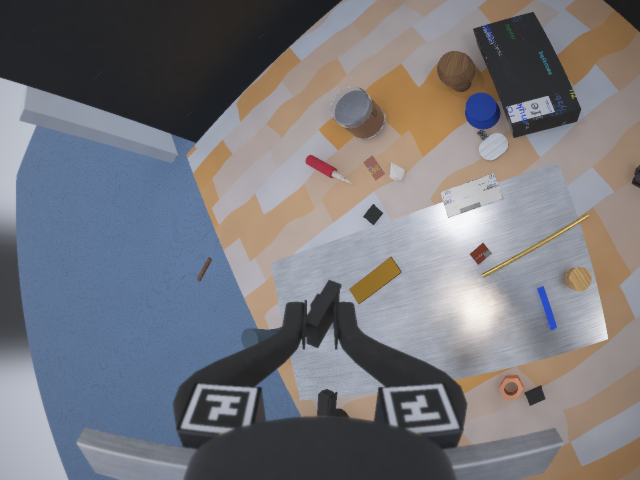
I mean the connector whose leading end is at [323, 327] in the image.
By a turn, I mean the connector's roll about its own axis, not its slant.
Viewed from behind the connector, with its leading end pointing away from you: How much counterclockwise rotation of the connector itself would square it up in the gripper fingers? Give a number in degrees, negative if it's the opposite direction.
26
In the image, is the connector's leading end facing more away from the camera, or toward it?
Away
